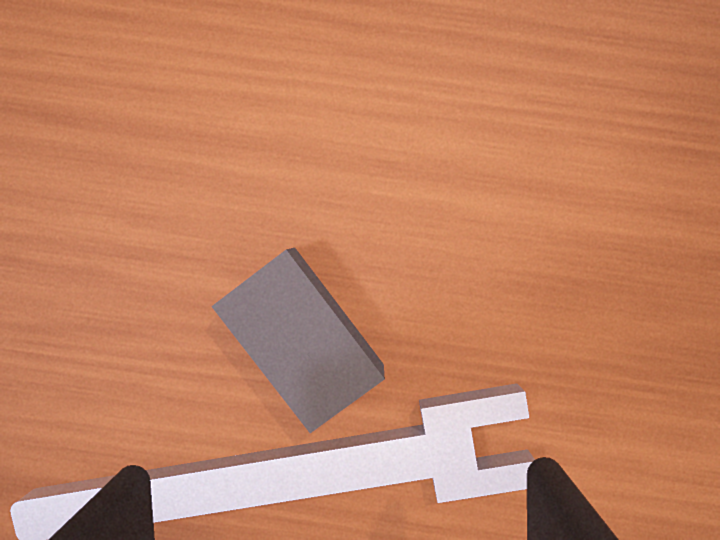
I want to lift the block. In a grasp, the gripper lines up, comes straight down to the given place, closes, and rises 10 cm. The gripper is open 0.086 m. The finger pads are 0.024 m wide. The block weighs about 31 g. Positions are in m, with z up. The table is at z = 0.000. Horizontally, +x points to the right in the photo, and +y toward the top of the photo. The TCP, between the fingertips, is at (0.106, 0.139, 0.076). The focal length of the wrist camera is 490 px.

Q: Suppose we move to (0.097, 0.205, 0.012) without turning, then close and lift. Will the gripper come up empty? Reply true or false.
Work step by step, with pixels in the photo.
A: Open fingertips: (201, 227) and (446, 219)
Their height above the table: 0.012 m
Way in: clear.
The fingers overlap it by 0.007 m from their tips.
They only catch its edge, so the first finger pushes it aside.
Answer: true
